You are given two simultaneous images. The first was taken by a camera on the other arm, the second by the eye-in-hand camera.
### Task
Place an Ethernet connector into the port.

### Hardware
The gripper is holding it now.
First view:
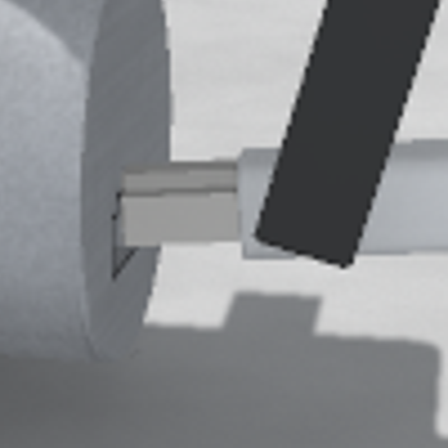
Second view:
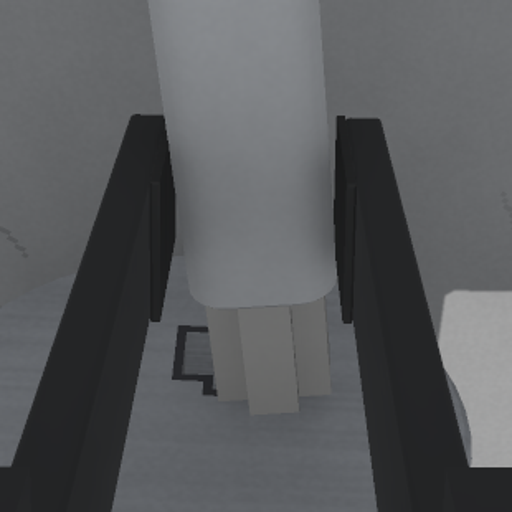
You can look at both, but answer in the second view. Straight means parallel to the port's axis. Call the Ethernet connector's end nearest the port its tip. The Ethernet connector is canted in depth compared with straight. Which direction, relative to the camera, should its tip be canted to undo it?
Toward the camera
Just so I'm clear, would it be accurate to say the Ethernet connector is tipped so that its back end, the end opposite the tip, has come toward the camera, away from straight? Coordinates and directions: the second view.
Yes
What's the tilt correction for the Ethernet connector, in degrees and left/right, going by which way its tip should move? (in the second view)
8° left
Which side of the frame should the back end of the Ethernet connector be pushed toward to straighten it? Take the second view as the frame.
Right
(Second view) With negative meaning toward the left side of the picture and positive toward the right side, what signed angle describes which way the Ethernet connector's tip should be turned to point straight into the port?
-8°
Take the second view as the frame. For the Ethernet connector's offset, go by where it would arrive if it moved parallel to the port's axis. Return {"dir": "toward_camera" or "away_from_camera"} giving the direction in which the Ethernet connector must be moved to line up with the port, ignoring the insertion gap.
{"dir": "away_from_camera"}
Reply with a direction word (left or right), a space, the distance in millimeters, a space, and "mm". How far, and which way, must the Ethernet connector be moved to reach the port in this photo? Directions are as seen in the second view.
left 4 mm
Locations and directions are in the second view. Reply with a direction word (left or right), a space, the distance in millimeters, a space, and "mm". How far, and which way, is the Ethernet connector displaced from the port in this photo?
right 4 mm
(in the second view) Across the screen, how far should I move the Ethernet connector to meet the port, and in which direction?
4 mm to the left
